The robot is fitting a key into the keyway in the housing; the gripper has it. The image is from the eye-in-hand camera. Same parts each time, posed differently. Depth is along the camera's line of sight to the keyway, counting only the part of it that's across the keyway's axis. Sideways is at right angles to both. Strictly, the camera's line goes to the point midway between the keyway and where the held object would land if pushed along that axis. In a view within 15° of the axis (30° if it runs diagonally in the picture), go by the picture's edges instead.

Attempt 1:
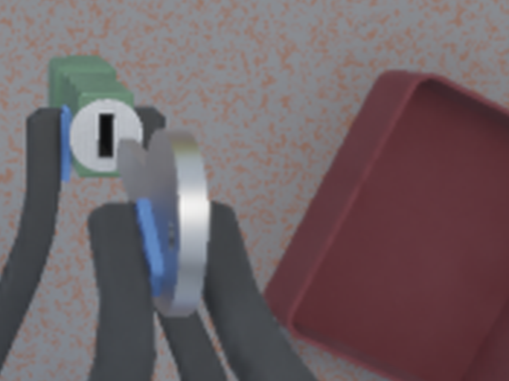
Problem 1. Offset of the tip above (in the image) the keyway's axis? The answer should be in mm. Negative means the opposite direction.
0.0
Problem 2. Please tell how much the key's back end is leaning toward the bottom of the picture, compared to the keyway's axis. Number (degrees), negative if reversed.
0.0
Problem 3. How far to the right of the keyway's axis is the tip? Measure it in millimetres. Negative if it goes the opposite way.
0.0
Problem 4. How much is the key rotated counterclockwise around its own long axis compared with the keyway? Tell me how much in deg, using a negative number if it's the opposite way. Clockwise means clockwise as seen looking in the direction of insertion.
0.0
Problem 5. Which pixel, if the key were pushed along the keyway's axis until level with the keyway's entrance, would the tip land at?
(105,135)
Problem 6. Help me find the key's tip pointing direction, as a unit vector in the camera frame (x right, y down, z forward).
[-0.04, -0.30, 0.95]

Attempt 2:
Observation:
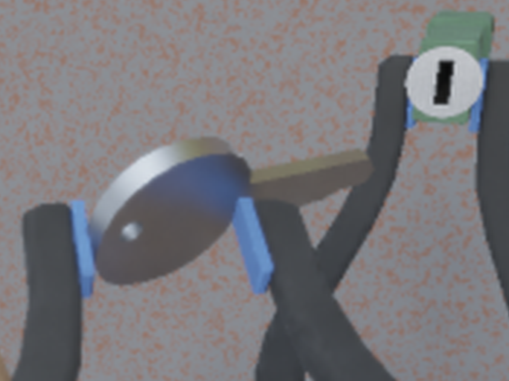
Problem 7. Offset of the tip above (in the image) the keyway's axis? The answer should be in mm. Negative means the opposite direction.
-6.5
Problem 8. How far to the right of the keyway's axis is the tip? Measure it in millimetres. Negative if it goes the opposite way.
-7.1
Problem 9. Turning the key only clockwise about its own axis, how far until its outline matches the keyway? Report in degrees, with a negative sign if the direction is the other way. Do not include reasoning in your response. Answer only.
-28.8
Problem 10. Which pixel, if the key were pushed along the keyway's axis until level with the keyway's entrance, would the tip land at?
(404,109)
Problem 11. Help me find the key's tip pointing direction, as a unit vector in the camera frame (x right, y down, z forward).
[0.87, -0.19, 0.46]

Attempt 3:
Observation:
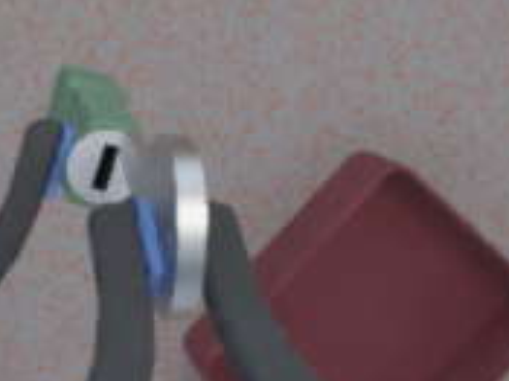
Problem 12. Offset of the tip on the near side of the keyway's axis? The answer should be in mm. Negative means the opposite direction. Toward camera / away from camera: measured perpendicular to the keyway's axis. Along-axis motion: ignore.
4.0
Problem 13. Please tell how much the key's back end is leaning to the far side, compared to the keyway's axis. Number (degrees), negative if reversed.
0.0
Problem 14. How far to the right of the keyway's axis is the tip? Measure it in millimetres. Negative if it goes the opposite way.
5.1
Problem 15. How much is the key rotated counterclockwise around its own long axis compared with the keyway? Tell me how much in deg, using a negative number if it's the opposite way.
15.5
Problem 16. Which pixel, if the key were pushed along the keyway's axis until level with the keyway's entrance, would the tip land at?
(119,137)
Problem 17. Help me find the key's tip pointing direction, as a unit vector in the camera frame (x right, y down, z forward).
[-0.03, -0.35, 0.94]

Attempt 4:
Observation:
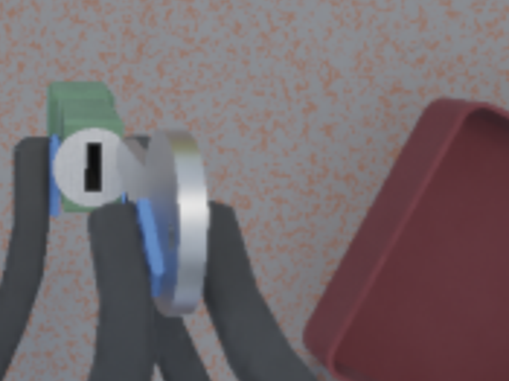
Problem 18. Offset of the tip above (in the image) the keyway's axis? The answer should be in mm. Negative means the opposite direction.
2.3
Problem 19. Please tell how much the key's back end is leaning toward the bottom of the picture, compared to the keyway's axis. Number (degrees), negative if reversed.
1.3
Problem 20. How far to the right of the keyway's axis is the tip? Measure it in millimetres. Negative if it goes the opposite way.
5.2
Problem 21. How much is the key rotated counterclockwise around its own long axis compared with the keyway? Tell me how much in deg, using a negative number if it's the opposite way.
0.4
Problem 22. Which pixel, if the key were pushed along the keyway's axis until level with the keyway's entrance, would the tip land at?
(121,155)
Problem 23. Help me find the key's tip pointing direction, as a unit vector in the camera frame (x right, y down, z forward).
[-0.04, -0.30, 0.95]

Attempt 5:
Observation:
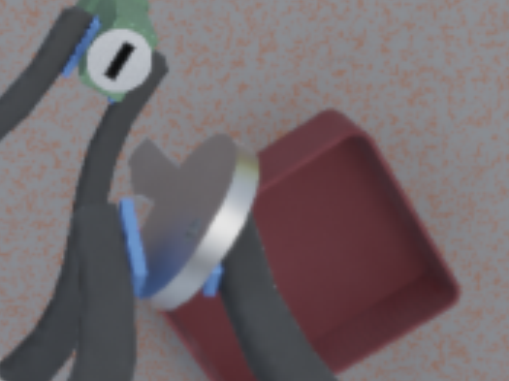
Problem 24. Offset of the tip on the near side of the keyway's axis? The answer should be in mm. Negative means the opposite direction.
-1.5
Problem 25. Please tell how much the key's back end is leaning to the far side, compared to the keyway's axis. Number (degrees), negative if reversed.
-8.0
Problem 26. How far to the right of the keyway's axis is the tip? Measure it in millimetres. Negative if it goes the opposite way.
-2.0
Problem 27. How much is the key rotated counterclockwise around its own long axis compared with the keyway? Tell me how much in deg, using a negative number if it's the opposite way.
-0.6
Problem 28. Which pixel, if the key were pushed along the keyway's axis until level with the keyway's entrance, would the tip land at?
(112,69)
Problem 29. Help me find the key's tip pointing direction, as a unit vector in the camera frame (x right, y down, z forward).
[-0.04, -0.30, 0.95]

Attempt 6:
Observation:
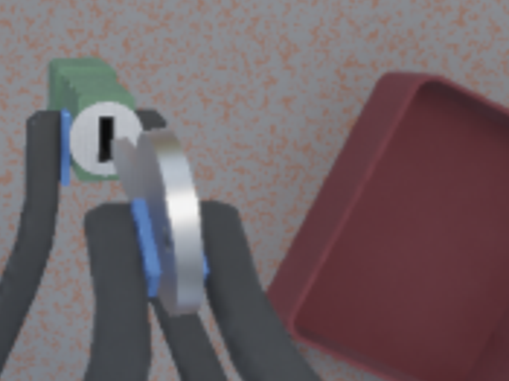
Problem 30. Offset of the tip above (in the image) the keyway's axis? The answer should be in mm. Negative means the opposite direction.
0.0
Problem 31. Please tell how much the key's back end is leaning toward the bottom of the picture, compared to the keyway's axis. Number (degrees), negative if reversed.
0.0
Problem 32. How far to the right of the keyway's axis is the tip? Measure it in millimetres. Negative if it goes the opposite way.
-0.2
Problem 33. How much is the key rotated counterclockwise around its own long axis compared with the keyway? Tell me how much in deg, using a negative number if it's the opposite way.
8.0
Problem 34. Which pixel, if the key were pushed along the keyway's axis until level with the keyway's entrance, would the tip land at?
(105,139)
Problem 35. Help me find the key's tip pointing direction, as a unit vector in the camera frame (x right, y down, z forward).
[-0.04, -0.30, 0.95]

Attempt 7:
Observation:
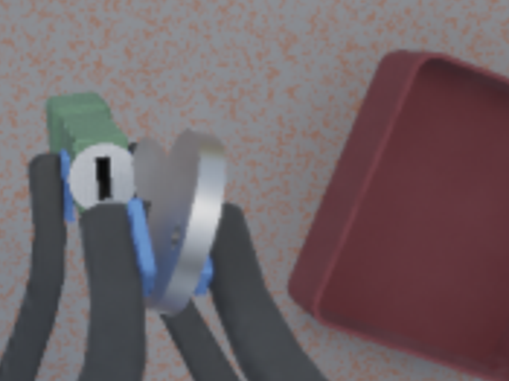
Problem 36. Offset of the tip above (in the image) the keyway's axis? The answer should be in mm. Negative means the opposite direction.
10.2
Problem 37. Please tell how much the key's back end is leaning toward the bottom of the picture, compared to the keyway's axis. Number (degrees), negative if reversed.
0.2
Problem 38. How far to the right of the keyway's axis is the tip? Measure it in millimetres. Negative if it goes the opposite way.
2.4
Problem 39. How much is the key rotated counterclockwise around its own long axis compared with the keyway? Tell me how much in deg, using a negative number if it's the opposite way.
-19.6
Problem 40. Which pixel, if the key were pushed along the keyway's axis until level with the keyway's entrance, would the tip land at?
(117,130)
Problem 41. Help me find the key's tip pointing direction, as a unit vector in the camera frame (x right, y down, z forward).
[0.00, -0.30, 0.95]
